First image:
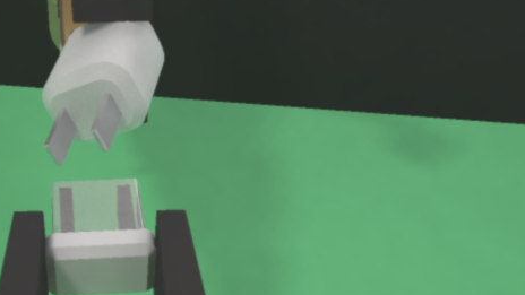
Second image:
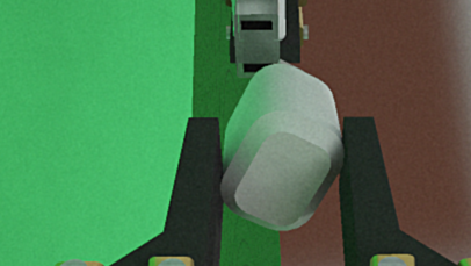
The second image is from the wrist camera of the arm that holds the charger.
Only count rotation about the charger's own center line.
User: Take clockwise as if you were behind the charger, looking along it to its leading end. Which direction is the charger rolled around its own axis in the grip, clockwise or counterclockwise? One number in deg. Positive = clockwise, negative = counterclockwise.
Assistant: 28
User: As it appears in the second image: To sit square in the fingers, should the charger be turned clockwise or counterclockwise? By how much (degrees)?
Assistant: Counterclockwise, 28 deg
